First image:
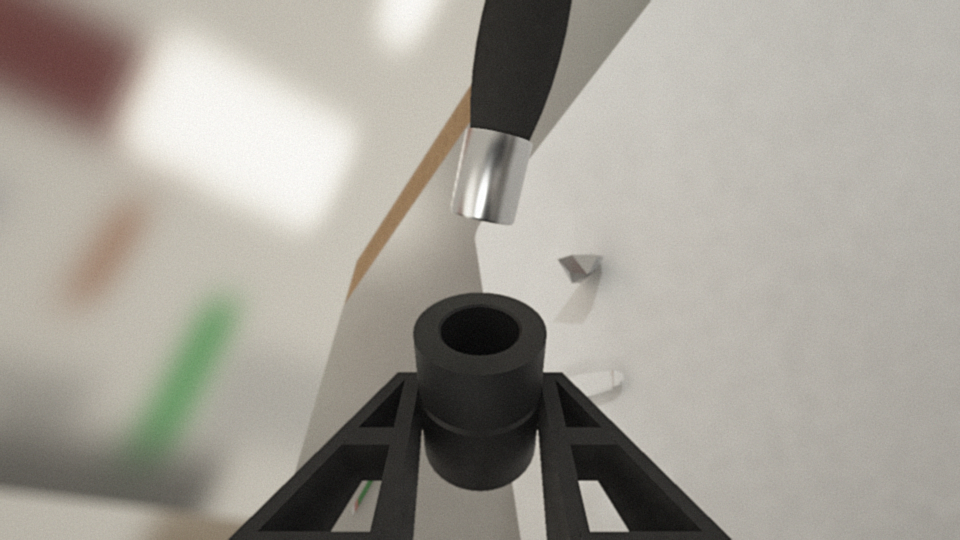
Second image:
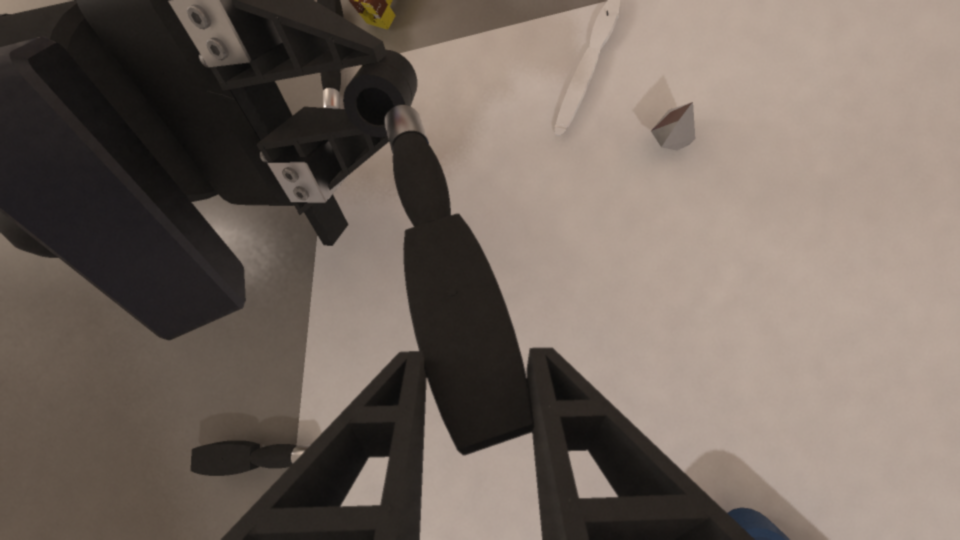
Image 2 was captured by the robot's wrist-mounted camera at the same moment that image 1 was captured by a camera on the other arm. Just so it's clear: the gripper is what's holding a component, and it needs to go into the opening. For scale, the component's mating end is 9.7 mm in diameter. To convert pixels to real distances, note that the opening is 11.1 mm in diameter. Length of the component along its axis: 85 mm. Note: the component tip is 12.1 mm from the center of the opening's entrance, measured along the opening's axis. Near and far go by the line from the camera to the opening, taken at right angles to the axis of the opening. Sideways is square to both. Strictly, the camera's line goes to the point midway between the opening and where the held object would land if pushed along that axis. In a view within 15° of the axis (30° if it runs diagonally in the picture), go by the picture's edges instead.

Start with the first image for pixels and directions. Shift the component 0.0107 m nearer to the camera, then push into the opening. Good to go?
No. Swing the component's rear end 12° to the left and 17° nearer to the camera, pivoting on its leading end. Then make that move, and slide it straight in.
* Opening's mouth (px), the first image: x=480, y=327
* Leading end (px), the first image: x=481, y=218
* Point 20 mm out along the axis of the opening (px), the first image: x=480, y=187
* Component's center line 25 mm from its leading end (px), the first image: x=521, y=37
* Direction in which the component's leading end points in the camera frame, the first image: [-0.21, 0.96, 0.21]
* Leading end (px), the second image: x=402, y=120
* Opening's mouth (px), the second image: x=375, y=107
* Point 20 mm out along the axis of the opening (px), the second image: x=357, y=139
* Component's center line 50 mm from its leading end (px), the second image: x=444, y=263
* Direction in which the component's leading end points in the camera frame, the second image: [-0.28, -0.78, 0.56]
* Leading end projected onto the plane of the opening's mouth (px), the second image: x=409, y=102
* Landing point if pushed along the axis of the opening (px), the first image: x=481, y=287

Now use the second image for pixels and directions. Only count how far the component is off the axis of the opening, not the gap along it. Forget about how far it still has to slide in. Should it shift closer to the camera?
No
